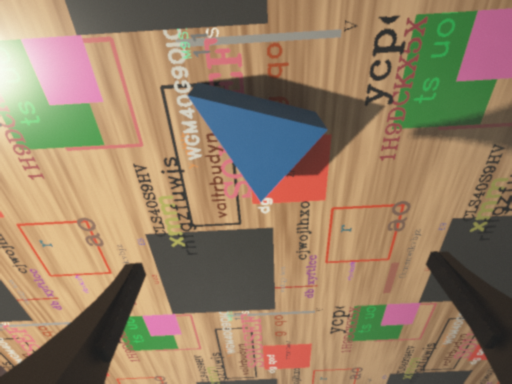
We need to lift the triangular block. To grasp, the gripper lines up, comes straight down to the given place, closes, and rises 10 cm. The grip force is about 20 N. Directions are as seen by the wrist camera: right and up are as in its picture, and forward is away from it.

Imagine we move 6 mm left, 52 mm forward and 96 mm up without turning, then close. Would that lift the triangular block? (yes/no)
no

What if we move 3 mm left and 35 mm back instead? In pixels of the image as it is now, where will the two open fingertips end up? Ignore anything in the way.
(72, 309) and (510, 293)

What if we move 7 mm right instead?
(164, 268) and (446, 257)

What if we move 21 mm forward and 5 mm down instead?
(164, 266) and (397, 258)

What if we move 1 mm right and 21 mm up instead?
(148, 209) and (430, 198)

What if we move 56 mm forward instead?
(184, 240) and (364, 233)

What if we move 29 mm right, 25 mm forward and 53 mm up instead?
(234, 133) and (460, 123)

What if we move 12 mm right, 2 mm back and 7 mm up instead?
(177, 248) and (466, 237)
